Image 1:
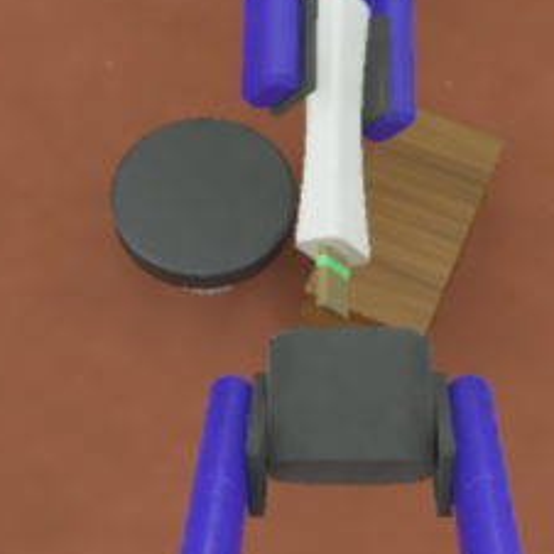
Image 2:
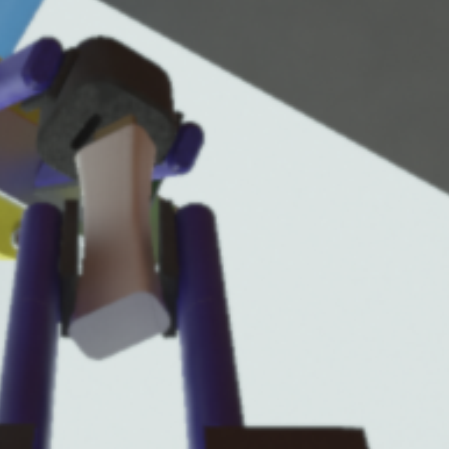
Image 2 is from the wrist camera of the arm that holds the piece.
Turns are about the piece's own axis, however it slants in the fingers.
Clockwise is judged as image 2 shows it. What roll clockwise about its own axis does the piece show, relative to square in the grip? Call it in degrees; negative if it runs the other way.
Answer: -30
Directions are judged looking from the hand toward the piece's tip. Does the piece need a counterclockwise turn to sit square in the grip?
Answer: no
